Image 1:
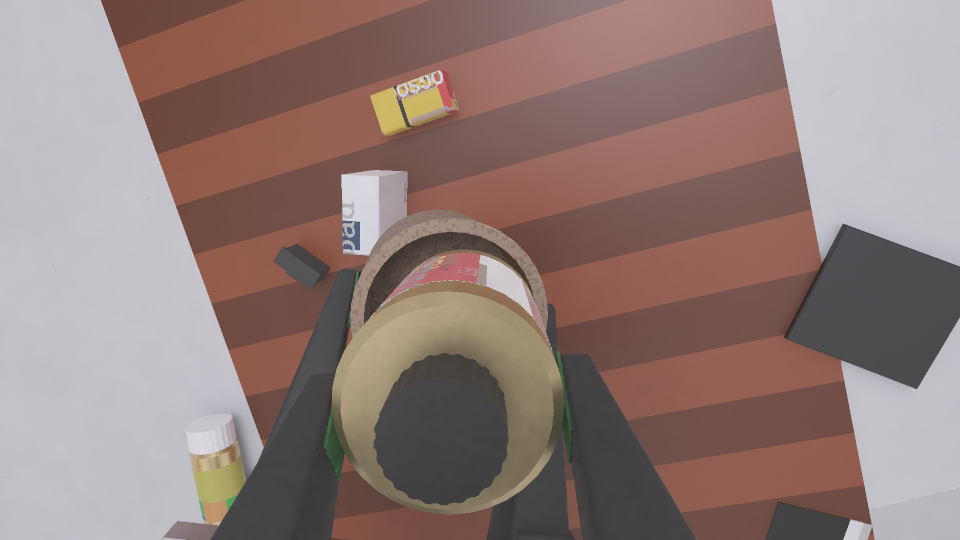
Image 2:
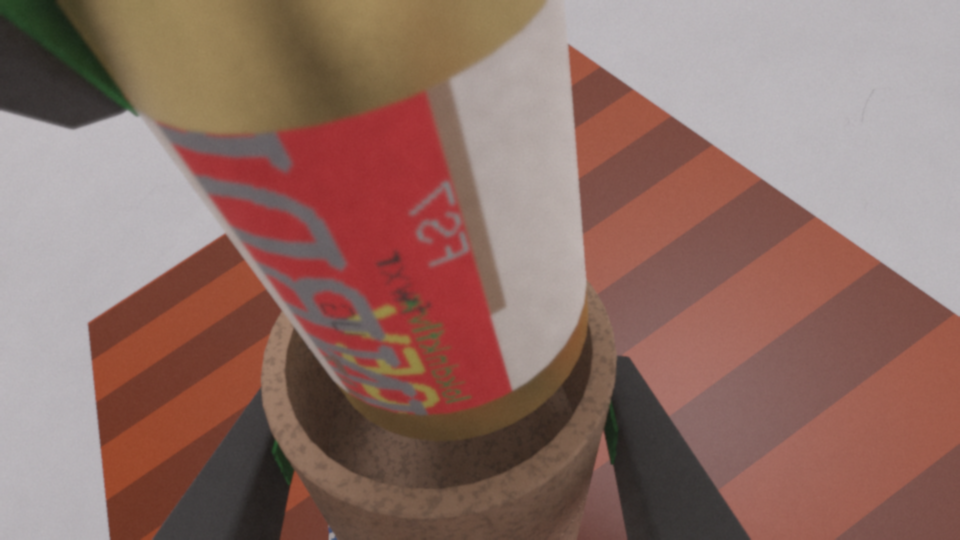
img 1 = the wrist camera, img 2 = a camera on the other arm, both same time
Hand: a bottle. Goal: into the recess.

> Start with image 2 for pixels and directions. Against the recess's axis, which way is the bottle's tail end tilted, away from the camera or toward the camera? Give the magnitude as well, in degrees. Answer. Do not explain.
Toward, 1.1°

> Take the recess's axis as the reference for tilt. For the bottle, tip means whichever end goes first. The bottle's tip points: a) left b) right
b

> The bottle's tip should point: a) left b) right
a
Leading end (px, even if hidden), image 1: (464, 320)
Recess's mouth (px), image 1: (451, 317)
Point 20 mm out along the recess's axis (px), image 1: (458, 335)
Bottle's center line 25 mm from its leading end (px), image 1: (459, 345)
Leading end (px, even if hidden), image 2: (459, 325)
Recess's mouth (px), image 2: (439, 339)
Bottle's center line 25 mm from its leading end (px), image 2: (416, 207)
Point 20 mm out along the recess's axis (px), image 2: (426, 248)
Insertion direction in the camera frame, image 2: [0.03, 0.68, 0.73]
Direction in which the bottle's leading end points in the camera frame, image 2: [0.17, 0.64, 0.75]
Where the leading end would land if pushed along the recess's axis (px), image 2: (460, 335)
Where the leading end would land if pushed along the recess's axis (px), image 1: (463, 317)

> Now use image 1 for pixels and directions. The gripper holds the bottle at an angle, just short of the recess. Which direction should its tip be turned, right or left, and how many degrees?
Left, 8.6 degrees

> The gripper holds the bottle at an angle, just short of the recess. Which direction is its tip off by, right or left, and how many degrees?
Right, 8.6 degrees
